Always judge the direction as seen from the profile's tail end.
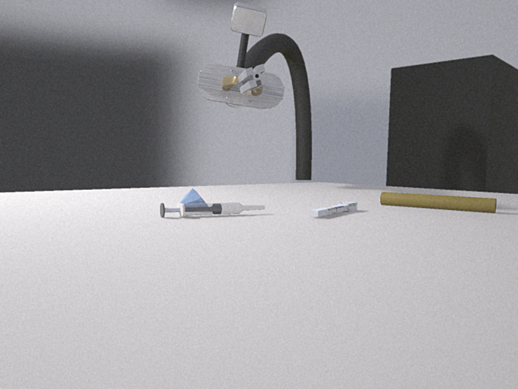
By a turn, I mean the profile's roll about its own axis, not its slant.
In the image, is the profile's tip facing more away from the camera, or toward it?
toward

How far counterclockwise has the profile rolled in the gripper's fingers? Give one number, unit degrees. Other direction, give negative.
-25
